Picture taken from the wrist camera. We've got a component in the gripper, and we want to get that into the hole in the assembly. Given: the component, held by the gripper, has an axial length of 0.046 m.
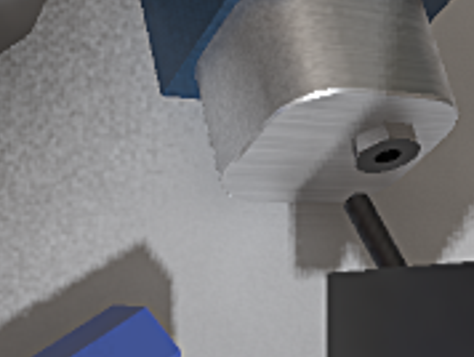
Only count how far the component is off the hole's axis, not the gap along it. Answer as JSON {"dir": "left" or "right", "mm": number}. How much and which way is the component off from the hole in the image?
{"dir": "left", "mm": 6.5}
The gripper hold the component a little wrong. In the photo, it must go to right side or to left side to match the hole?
Right side
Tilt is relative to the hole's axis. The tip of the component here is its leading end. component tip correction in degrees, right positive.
12.4
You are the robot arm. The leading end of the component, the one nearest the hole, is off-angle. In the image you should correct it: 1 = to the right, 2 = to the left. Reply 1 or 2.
1
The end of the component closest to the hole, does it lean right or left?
It leans left.
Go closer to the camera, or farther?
Farther.
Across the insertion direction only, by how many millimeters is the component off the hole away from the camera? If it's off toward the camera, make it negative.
-2.9 mm
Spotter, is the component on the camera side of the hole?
Yes
